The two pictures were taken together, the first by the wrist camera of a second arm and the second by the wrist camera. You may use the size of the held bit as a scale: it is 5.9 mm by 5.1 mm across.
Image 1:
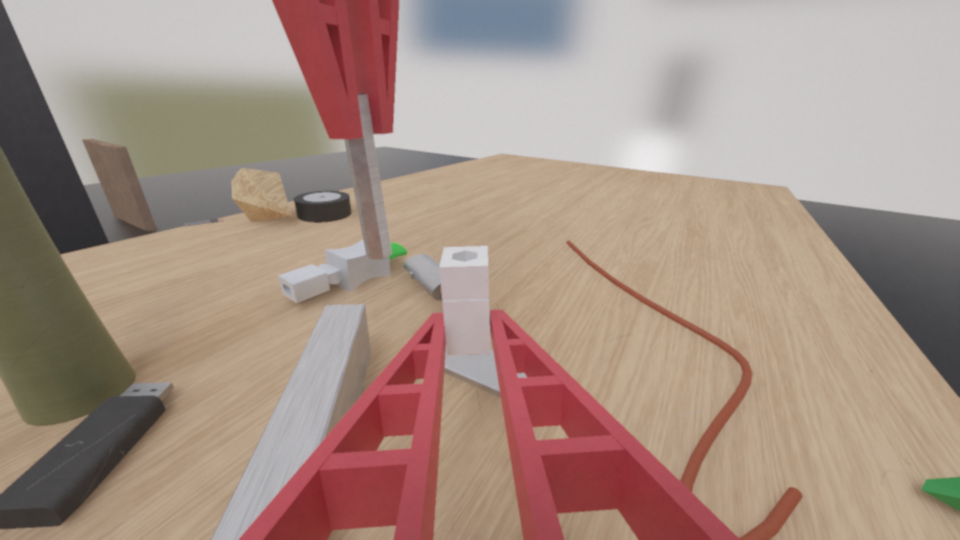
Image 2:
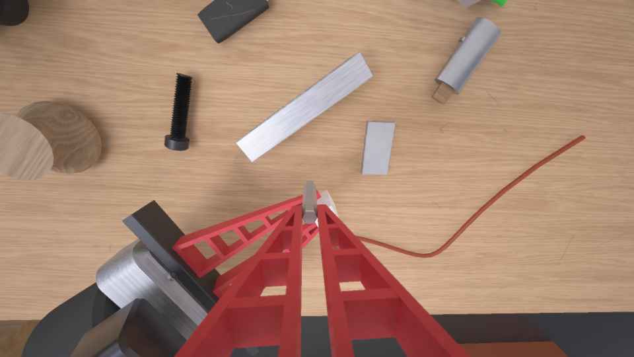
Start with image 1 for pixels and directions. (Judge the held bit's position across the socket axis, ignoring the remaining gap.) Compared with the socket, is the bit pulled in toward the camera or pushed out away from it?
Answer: Pushed out
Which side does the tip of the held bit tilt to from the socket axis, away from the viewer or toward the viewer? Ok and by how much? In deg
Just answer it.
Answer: away, 1 degree
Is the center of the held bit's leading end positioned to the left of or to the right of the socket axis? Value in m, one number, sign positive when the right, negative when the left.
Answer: -0.0193
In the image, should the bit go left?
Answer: No
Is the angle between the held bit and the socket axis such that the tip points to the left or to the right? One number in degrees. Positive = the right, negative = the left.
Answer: 0
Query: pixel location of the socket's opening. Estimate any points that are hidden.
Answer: [464, 255]
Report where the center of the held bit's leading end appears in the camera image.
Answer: [379, 255]
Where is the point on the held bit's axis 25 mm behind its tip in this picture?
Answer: [359, 142]
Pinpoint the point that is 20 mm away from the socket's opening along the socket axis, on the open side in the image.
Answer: [459, 165]
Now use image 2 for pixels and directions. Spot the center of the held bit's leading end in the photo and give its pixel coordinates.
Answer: [309, 185]
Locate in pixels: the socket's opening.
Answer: [325, 218]
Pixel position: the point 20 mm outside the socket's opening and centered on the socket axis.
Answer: [329, 239]
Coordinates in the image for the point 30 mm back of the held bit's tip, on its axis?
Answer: [309, 212]
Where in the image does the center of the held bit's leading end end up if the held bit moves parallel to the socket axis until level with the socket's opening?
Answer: [309, 185]
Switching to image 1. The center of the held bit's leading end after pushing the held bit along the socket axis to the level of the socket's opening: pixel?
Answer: [379, 256]
